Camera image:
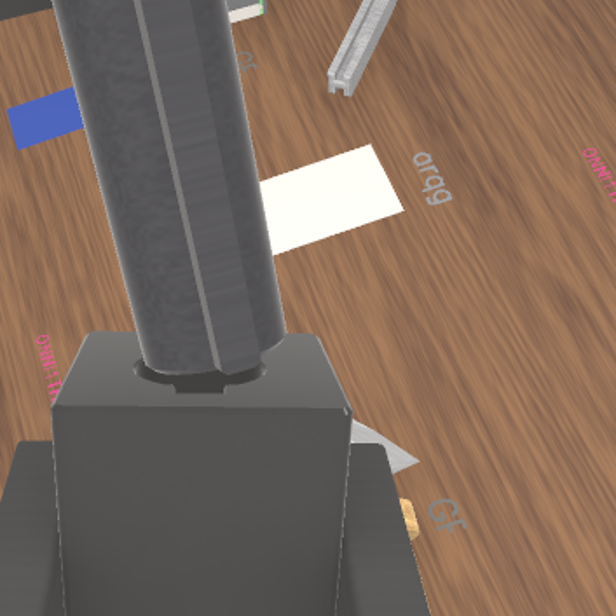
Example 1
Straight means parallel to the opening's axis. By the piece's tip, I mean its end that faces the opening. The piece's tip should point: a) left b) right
a
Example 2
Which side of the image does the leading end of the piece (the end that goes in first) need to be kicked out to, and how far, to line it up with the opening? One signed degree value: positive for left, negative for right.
13.0°
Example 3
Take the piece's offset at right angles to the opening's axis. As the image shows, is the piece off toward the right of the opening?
Yes
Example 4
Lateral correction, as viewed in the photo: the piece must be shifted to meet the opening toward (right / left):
Left
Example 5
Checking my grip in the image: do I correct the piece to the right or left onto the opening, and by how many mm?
Left, 2.1 mm
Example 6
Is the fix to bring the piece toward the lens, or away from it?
Away from the lens, 25.7 mm.
